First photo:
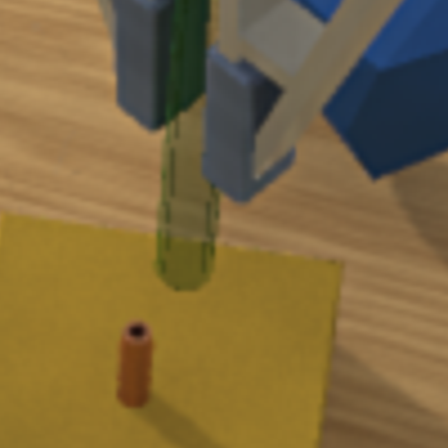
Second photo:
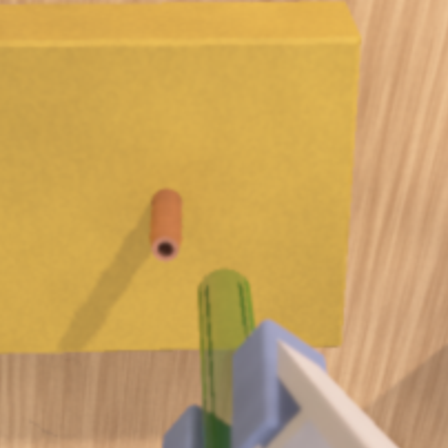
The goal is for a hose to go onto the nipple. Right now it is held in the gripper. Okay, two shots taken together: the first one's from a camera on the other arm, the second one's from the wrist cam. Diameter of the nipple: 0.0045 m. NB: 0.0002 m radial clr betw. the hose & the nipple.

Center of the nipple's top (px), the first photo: (137, 331)
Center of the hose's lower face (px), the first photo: (183, 269)
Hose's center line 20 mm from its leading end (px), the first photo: (193, 162)
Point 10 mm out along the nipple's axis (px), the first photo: (140, 283)
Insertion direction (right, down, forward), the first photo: [-0.01, 0.48, 0.88]
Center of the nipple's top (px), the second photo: (165, 249)
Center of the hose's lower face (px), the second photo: (224, 291)
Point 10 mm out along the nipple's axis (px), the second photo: (164, 286)
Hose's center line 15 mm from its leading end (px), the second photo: (229, 352)
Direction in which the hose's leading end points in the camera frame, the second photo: [-0.05, -0.56, 0.83]
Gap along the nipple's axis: 3.7 mm
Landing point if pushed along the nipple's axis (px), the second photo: (223, 278)
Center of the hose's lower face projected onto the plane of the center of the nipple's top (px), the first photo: (181, 287)

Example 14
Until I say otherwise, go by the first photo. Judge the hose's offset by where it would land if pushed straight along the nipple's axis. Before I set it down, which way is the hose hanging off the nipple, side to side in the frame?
Right

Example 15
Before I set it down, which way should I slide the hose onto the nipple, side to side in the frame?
Left

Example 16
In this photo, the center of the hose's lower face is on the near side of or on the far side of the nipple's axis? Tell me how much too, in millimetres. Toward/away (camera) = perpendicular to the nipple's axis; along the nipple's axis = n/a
7.1 mm to the far side

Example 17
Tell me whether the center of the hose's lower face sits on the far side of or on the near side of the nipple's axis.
Far side

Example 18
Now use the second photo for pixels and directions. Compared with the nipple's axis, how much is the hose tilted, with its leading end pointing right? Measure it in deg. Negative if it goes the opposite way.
-1

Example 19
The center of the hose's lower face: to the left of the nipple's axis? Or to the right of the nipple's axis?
Right
